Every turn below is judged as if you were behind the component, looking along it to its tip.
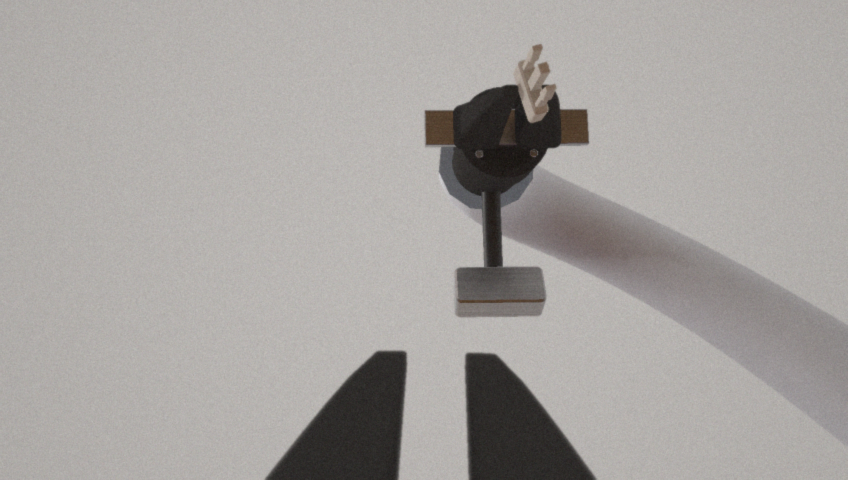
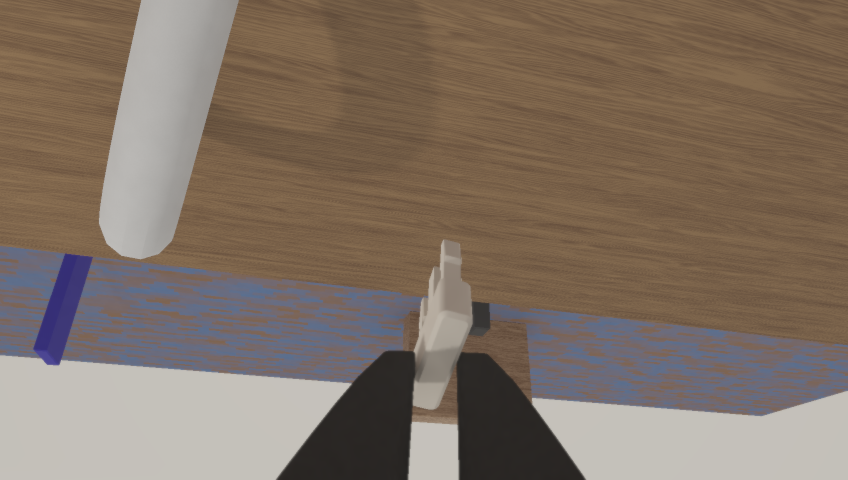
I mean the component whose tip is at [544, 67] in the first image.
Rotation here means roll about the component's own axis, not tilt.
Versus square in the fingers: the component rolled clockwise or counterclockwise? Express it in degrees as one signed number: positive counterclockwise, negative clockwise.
-16
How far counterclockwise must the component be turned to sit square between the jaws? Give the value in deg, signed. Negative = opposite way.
+16
